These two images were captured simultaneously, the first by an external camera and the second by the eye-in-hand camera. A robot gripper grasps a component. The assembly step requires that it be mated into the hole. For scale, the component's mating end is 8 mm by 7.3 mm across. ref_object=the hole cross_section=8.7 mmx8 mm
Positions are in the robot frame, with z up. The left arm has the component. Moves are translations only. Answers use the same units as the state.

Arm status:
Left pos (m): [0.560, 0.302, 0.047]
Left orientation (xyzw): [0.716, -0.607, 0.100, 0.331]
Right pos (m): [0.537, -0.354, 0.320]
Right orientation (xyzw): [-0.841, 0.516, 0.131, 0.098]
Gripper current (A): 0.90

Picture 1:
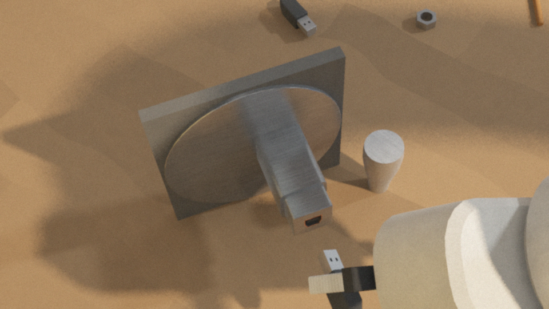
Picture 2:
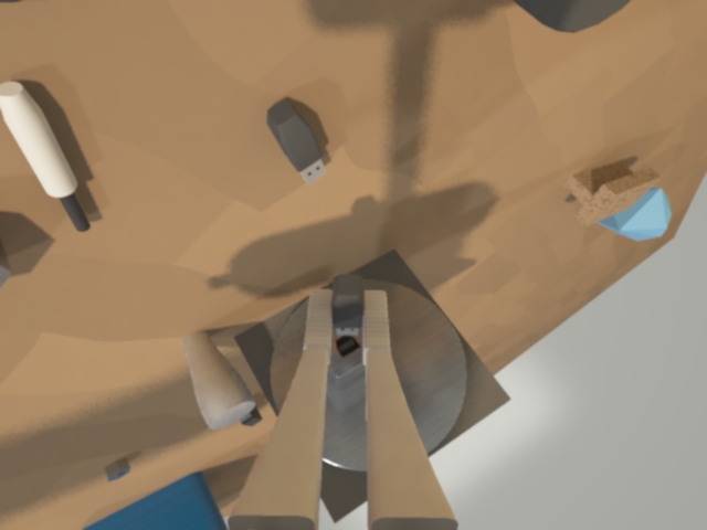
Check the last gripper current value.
0.90 A

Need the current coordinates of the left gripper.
[0.560, 0.302, 0.047]
